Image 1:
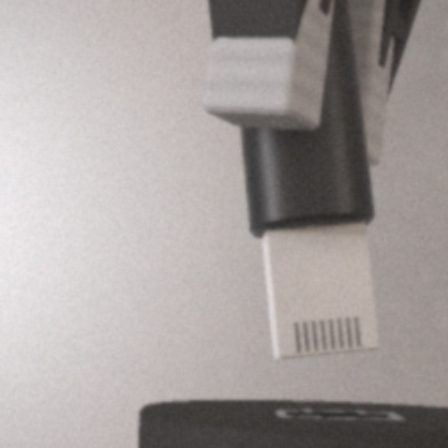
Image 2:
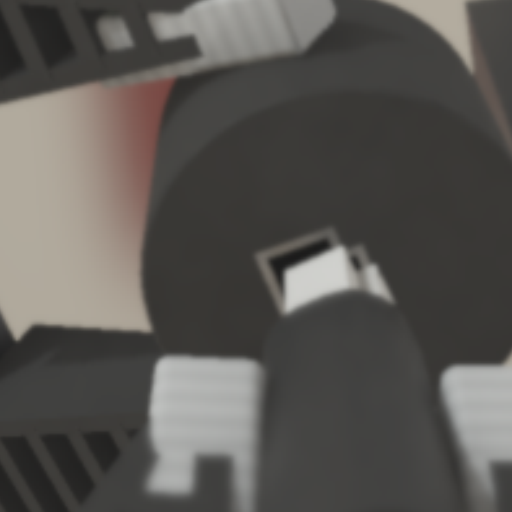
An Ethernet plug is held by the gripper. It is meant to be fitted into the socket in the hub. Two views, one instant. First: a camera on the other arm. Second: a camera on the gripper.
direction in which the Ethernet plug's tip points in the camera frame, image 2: [-0.02, -0.14, 0.99]

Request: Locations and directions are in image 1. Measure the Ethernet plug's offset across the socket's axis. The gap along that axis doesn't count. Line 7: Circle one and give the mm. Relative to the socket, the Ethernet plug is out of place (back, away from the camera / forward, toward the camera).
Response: Back, away from the camera, 2.4 mm

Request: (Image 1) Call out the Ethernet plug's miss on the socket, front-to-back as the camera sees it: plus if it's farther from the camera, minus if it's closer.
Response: +2.4 mm

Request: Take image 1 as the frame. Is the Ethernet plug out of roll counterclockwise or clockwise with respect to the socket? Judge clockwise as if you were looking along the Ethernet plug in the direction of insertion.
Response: counterclockwise

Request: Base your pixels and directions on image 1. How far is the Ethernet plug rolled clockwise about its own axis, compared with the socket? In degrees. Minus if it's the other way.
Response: -4
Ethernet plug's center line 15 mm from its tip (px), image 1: [312, 229]
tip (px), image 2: [336, 304]
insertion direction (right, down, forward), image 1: [-0.04, 0.99, -0.12]
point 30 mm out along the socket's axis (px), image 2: [334, 448]

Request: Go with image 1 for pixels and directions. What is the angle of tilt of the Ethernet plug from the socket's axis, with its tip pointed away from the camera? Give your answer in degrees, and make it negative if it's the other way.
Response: -1
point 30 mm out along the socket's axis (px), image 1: [346, 158]
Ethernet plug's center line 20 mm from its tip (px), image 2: [346, 383]
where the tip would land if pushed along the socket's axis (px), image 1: [323, 413]
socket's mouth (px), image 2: [316, 292]
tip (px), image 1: [325, 354]
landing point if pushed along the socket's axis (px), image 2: [332, 273]
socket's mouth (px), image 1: [338, 415]
